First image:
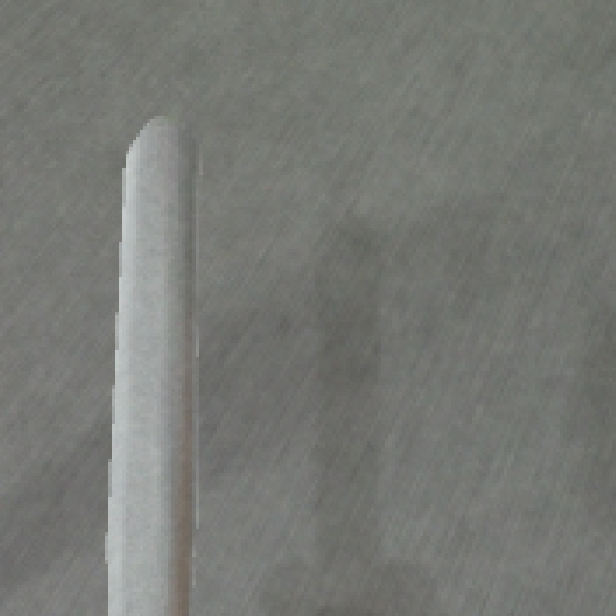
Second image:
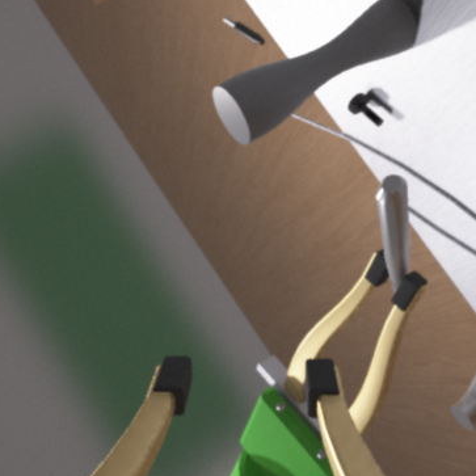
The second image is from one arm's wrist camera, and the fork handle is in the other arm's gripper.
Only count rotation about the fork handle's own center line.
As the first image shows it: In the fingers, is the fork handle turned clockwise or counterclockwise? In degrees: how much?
22° clockwise
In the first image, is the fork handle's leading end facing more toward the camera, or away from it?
away
